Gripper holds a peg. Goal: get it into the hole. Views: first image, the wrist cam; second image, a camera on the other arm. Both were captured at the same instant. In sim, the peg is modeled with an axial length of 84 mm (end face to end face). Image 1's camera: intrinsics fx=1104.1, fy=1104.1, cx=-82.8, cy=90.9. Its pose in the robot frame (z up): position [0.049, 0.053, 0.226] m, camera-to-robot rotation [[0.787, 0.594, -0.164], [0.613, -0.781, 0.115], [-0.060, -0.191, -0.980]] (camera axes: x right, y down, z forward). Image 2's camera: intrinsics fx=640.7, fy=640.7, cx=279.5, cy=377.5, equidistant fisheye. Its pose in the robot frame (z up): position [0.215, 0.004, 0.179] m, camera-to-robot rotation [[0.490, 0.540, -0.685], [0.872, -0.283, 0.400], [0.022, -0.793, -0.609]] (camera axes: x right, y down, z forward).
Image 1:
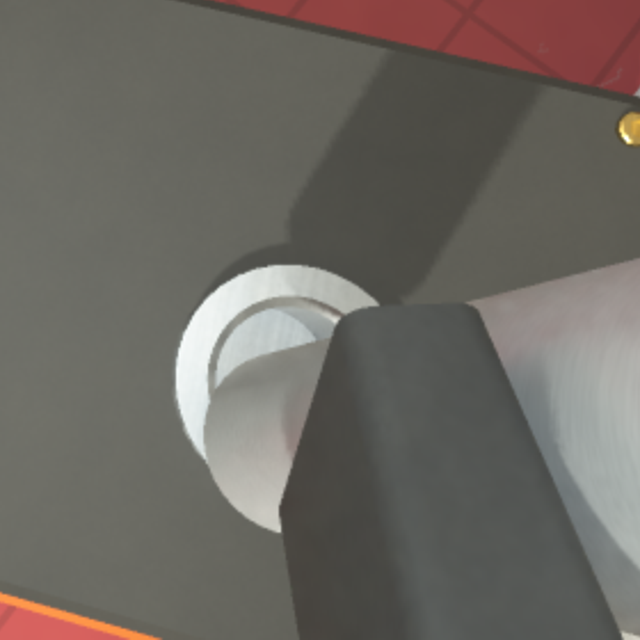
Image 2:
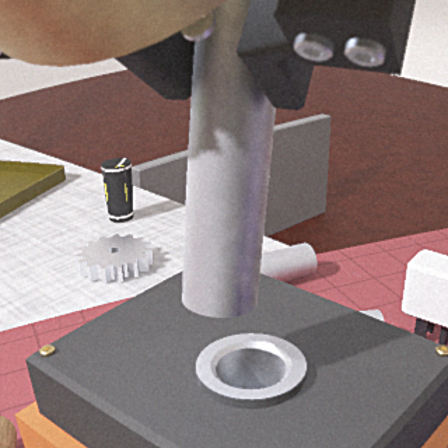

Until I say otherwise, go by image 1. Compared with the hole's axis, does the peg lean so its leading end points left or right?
left
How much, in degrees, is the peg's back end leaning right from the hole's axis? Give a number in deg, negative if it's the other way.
2.1
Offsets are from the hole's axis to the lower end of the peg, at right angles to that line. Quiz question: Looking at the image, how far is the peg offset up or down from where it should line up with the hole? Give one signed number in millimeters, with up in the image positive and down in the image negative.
-5 mm
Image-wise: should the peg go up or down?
Up
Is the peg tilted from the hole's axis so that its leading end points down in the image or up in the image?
down
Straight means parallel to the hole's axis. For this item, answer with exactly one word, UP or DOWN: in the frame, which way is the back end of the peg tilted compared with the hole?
UP
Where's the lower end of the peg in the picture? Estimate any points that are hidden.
(291, 441)
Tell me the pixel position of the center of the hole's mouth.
(295, 383)
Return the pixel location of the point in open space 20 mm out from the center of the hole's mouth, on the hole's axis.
(343, 396)
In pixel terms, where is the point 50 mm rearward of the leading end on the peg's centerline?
(510, 445)
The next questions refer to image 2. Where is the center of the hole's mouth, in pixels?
(251, 364)
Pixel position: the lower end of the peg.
(219, 300)
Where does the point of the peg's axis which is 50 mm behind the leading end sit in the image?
(233, 105)
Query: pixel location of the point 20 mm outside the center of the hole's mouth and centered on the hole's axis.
(250, 302)
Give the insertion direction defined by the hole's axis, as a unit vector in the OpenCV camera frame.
[-0.02, 0.79, 0.61]
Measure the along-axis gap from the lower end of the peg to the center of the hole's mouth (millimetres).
22 mm
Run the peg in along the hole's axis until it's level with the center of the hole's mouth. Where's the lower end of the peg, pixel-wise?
(222, 367)
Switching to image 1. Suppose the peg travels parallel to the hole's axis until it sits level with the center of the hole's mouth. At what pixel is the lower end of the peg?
(246, 421)
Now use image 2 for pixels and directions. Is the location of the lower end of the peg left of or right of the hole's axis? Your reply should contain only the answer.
left
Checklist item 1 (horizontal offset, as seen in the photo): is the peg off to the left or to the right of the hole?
Left
